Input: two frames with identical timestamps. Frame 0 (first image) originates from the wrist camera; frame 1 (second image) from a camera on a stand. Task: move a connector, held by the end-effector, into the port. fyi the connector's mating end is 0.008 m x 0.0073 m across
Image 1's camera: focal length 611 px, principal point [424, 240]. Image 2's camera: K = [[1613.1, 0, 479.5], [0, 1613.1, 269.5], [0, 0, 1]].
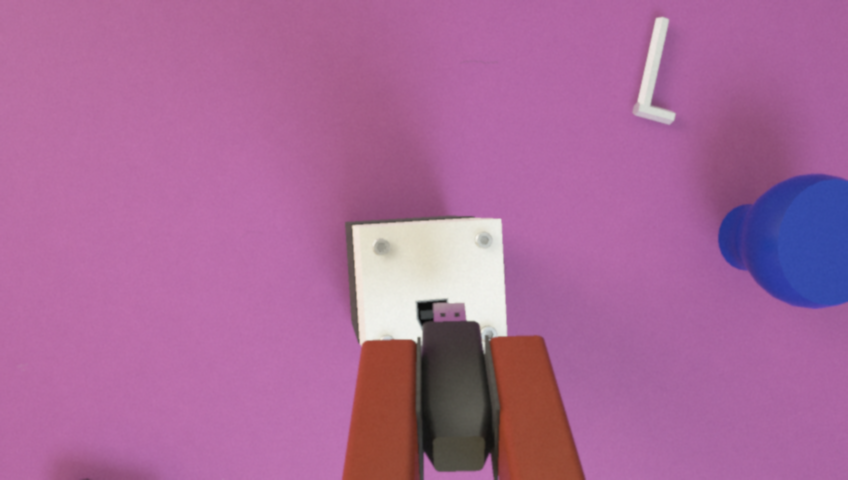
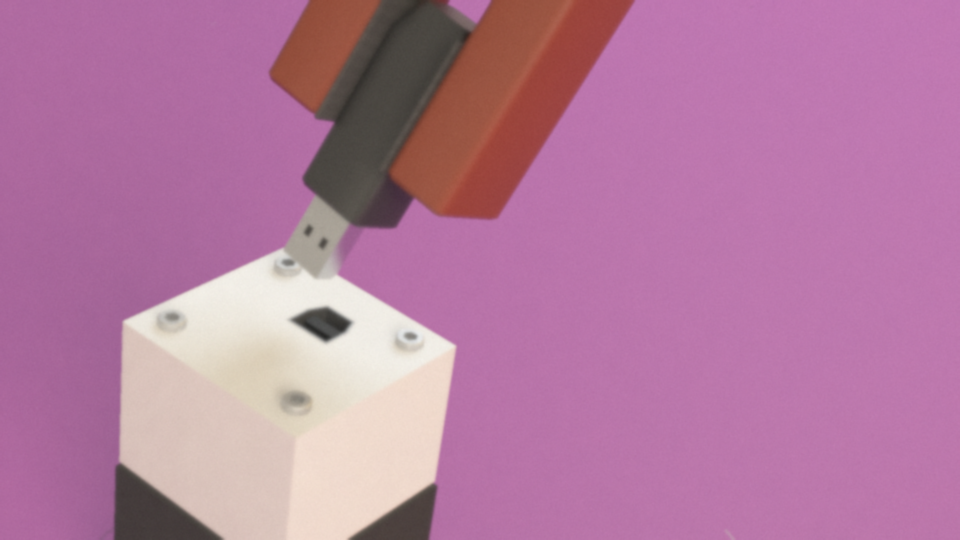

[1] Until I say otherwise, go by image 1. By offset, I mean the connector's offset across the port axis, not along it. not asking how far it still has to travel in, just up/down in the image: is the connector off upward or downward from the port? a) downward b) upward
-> b
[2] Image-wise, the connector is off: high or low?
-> High
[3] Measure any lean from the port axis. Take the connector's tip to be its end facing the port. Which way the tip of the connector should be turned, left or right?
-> It should be turned to the left.
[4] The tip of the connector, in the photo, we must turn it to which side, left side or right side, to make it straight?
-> left
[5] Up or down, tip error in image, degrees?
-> Up 24°
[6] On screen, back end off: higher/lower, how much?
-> Lower, 24°
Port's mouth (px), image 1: [432, 314]
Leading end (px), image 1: [449, 314]
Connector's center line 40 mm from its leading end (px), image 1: [456, 426]
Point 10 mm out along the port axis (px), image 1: [440, 321]
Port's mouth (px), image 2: [323, 322]
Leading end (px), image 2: [311, 266]
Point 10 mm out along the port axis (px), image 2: [329, 272]
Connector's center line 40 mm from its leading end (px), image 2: [436, 57]
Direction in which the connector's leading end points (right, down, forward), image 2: [-0.51, 0.81, 0.28]
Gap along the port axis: 11 mm
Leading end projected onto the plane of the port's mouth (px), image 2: [306, 320]
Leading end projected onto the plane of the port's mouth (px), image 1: [440, 307]
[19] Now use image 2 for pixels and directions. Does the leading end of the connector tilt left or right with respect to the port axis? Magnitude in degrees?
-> Left, 24 degrees
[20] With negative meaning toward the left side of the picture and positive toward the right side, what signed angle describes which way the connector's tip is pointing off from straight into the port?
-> -24°
